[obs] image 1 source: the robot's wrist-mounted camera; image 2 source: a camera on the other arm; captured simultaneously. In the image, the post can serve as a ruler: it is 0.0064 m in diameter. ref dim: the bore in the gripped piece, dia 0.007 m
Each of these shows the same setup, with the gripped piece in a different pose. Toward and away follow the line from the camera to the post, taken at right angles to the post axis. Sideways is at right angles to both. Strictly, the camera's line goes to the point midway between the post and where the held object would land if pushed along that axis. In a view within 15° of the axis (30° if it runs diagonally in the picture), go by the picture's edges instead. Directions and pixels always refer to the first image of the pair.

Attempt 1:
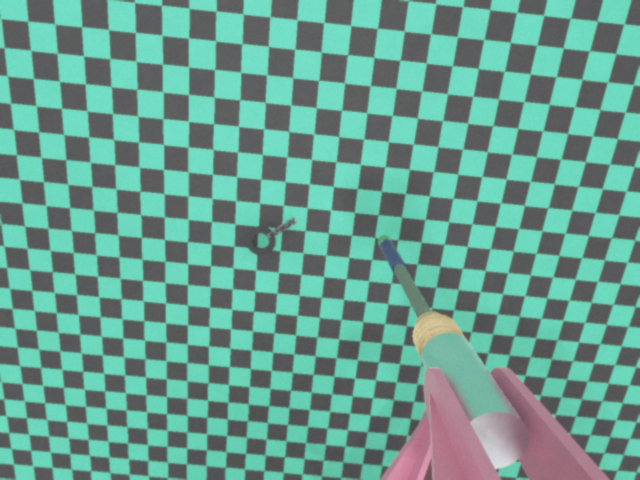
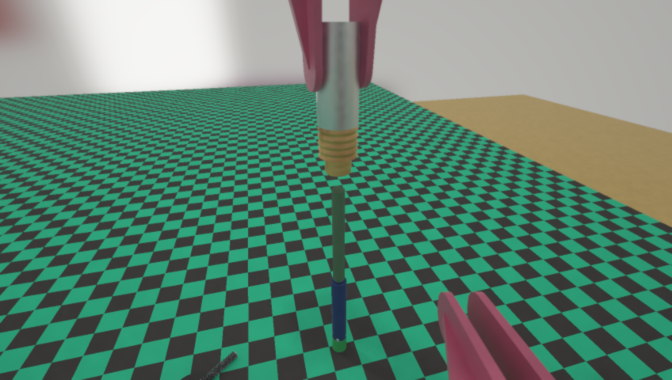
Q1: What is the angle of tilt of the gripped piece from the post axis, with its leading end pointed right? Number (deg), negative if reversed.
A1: 0
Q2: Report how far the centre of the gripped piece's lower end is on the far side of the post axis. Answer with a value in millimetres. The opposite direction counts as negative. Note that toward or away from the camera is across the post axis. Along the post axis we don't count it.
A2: 0.0
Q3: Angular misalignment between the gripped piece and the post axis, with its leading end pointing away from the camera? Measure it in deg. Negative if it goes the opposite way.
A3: 0
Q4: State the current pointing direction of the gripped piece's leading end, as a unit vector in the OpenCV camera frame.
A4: [0.01, -0.27, 0.96]

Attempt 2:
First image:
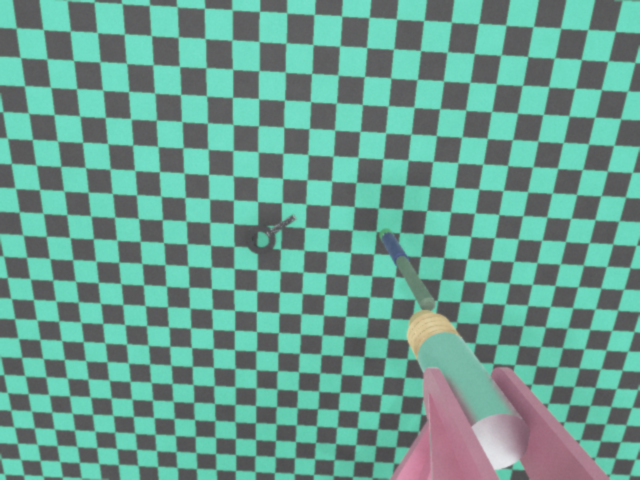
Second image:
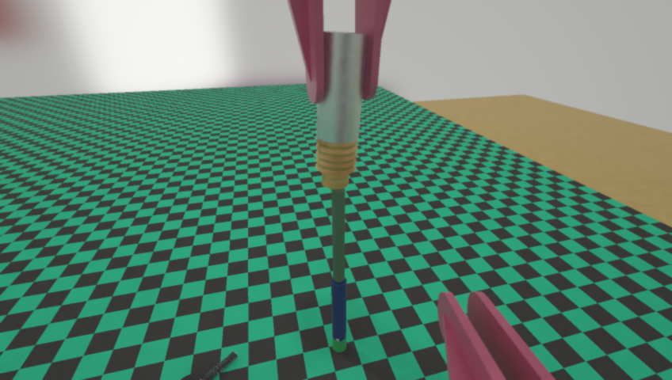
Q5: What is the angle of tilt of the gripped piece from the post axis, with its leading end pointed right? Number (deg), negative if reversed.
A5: -2
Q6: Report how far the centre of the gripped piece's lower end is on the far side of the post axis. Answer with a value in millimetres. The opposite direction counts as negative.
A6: 2.8
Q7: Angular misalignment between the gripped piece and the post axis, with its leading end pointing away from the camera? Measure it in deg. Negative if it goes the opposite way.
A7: -3
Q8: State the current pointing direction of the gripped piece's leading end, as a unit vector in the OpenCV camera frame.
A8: [-0.05, -0.29, 0.96]
